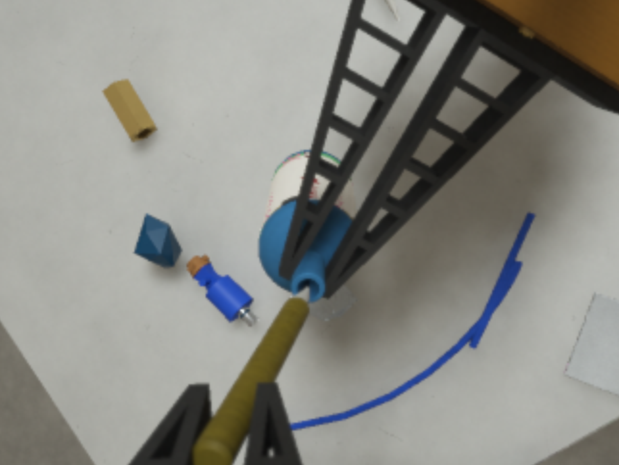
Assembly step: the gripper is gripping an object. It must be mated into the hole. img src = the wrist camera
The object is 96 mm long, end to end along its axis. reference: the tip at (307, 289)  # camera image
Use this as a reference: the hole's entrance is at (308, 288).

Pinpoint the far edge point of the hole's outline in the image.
(307, 298)
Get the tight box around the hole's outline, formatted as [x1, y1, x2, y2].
[296, 278, 319, 298]
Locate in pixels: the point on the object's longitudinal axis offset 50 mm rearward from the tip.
(270, 355)
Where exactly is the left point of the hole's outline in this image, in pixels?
(296, 288)
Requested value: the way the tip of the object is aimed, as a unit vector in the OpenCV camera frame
[0.12, -0.22, 0.97]
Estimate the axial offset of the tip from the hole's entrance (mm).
6.2 mm
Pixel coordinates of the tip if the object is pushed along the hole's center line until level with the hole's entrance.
(307, 280)
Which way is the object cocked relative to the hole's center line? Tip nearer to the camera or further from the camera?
Further
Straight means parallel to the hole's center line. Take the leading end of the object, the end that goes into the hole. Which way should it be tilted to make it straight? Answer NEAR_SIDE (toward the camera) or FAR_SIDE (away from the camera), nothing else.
NEAR_SIDE
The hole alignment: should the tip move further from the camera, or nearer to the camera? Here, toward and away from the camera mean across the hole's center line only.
Further
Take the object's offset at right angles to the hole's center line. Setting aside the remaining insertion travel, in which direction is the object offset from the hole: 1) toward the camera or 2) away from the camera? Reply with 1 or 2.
1
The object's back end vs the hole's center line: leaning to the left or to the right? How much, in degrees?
Left, 9.8 degrees
